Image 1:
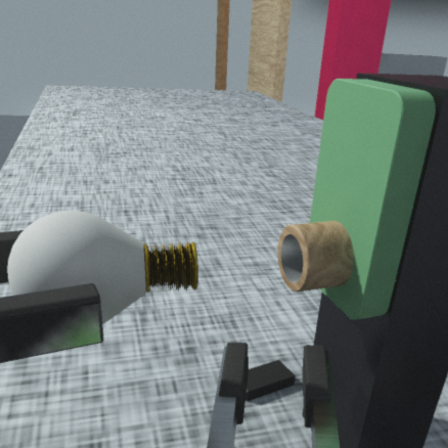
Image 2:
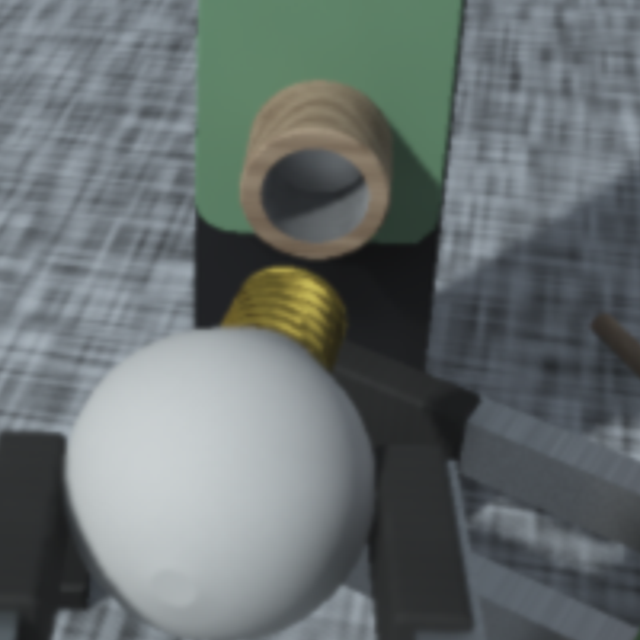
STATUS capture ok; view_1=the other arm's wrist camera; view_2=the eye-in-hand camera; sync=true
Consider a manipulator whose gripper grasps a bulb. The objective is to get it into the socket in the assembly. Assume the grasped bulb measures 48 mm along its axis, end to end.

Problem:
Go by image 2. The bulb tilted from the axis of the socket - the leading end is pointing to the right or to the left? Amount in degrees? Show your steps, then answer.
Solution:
Leading end at x=291, y=313
30 mm back along its center line: x=224, y=468
If it were straight, that would be at x=271, y=474
The difference has a component of 46.9 px to the left
At about 9.68 px/mm, that's 46.9 / 9.68 = 4.8 mm
Its tail end leans asin(4.8 / 30) = 9° that way, so its leading end points to the right
Answer: 9° right
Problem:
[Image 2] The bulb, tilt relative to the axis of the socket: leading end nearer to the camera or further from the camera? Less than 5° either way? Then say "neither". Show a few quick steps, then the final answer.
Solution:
If it were straight, the bulb would be seen about 34° from end-on
It's seen about 36° from end-on
Its tail end leans 36 - 34 = 2° further from the camera, so its leading end points nearer to the camera
Answer: neither
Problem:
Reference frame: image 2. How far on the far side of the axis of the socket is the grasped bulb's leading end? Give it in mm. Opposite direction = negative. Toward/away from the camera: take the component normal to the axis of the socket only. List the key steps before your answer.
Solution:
Image 2: leading end at x=291, y=313, socket at x=314, y=196
Image 1: leading end at x=195, y=266, socket at x=291, y=258
Let g be the gap along the axis, d the offset away from image 2's camera, and s the offset to the right in image 2
s ≈ -1.0 mm
In image 2 it looks 14.1 mm out along the axis: 0.5 g + 0.87 d = 14.1
In image 1 it looks 26.7 mm out along the axis: 0.9 g + 0.23 d - 0.38 s = 26.7
Solving: g = 29.4 mm, d = -0.7 mm
Answer: -0.7
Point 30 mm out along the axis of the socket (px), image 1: x=194, y=269
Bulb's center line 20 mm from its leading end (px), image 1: x=122, y=269
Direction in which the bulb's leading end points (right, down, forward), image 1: [0.98, -0.05, 0.19]
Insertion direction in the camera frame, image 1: [0.93, -0.12, 0.33]
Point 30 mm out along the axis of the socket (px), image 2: x=299, y=320
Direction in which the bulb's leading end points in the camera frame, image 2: [0.33, -0.51, 0.79]
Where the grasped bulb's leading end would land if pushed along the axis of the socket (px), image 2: x=307, y=192
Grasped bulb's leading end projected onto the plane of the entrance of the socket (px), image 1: x=290, y=255
